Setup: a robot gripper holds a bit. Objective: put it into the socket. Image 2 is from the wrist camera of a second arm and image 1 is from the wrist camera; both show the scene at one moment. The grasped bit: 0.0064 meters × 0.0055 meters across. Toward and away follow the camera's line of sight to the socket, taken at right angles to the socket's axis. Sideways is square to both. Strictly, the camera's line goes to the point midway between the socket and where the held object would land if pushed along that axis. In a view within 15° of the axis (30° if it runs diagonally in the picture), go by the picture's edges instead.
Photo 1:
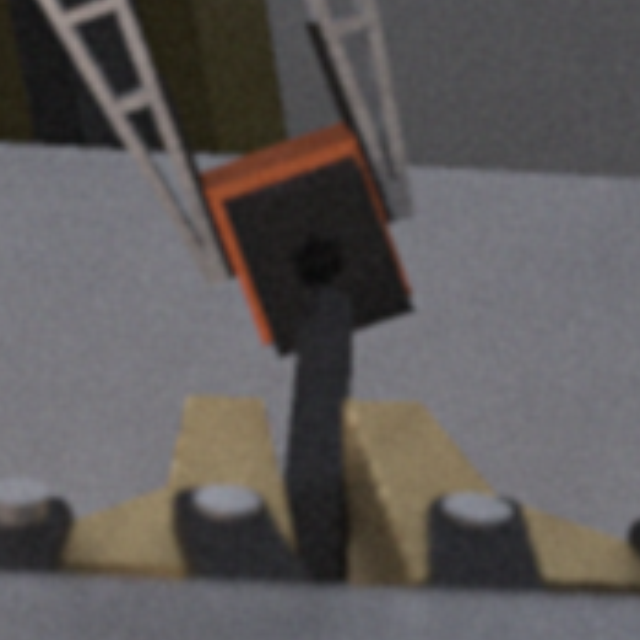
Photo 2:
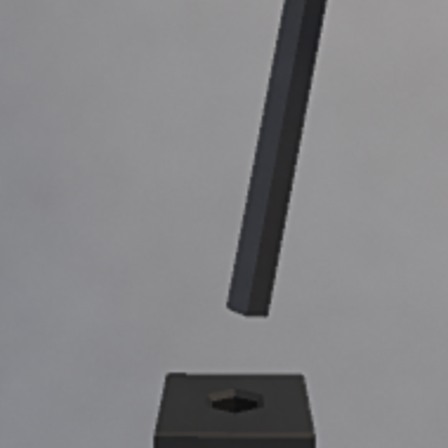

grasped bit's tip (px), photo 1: (327, 308)
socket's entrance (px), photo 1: (320, 264)
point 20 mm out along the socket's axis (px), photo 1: (346, 313)
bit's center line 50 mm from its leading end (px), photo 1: (315, 517)
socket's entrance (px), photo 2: (235, 400)
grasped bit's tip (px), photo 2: (247, 310)
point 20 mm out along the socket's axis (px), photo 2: (235, 240)
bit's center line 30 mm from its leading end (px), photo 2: (290, 81)
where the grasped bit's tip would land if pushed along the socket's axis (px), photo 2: (247, 394)
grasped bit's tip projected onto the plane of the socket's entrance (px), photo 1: (314, 282)
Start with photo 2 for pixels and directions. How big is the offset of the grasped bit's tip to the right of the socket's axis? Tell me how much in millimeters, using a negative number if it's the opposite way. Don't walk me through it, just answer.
2
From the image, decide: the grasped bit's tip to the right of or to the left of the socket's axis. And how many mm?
right, 2 mm
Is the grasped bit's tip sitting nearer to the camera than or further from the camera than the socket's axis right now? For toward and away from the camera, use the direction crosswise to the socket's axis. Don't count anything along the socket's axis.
further
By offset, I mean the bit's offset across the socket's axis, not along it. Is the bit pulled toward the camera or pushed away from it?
pushed
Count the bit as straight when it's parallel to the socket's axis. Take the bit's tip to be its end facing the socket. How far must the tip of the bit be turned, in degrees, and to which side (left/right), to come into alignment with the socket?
11 degrees, right
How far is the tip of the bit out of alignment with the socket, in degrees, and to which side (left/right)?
11 degrees, left
